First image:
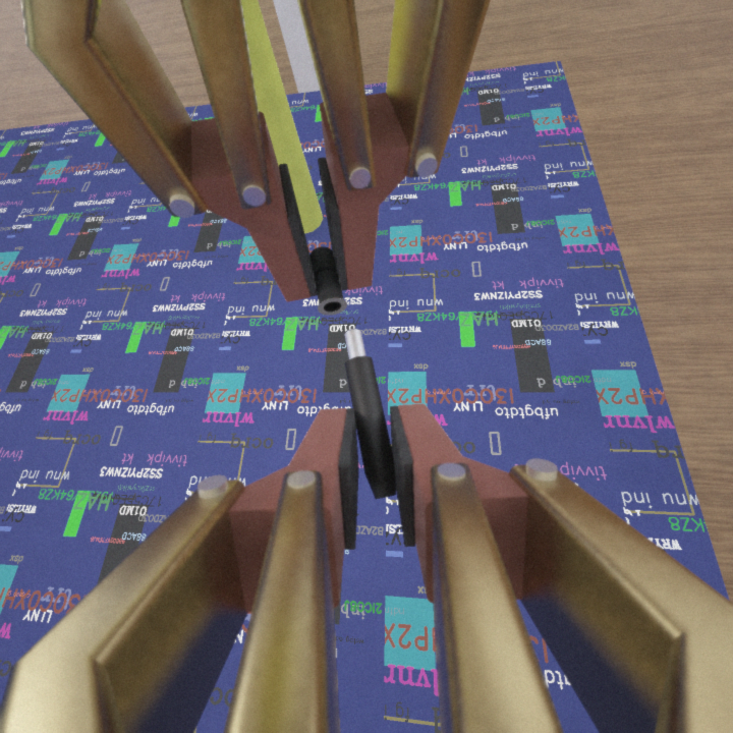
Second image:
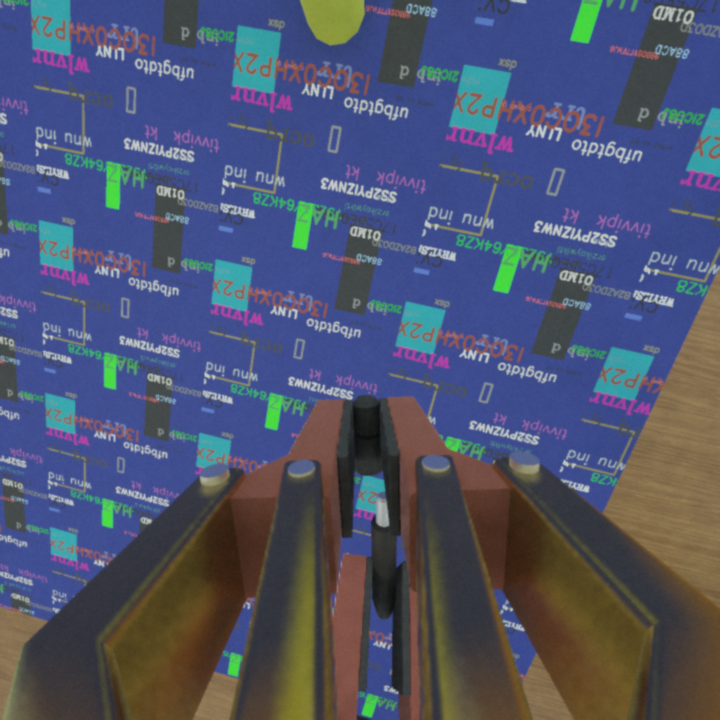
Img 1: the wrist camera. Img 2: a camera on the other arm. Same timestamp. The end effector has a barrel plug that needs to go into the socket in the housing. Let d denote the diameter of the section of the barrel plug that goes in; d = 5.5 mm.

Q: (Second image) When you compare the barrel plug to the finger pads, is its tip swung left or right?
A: left
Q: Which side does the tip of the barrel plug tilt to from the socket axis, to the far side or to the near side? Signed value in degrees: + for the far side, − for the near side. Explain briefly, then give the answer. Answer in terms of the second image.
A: Tip at (383, 495)
50 mm back along its center line: (384, 608)
If it were straight, that would be at (387, 610)
The difference has a component of 2.4 px to the far side
At about 2.7 px/mm, that's 2.4 / 2.7 = 0.9 mm
Its rear end leans asin(0.9 / 50) = 1° that way, so its tip points to the near side
Answer: -1
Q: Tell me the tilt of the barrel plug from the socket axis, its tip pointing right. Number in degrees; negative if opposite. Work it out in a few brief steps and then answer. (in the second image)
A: Tip at (383, 495)
50 mm back along its center line: (384, 608)
If it were straight, that would be at (387, 610)
The difference has a component of 3.4 px left
At about 2.67 px/mm, that's 3.4 / 2.67 = 1.3 mm
Its rear end leans asin(1.3 / 50) = 1° that way, so its tip points right
Answer: 1
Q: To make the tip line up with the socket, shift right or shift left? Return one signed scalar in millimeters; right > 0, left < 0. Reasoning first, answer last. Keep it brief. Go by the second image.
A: Tip at (383, 495), socket at (368, 466)
Gap along the axis ≈ 10.9 mm
Pushed straight in, it lands at (383, 466)
Its miss has a component of 14.6 px right
Scale that way ≈ 3.05 px/mm
Offset = 14.6 / 3.05 = 4.8 mm
Answer: -4.8
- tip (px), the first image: (352, 331)
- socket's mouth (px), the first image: (332, 306)
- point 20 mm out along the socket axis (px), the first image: (343, 359)
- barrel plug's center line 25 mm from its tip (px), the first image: (367, 404)
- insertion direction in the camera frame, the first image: [-0.22, -0.91, 0.36]
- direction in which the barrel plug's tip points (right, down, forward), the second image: [-0.02, -0.97, -0.26]
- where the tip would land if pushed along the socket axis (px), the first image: (346, 303)
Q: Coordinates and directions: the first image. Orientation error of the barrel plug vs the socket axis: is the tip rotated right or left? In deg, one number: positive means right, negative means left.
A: 1
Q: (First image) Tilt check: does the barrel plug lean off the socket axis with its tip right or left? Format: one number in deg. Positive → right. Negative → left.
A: 1
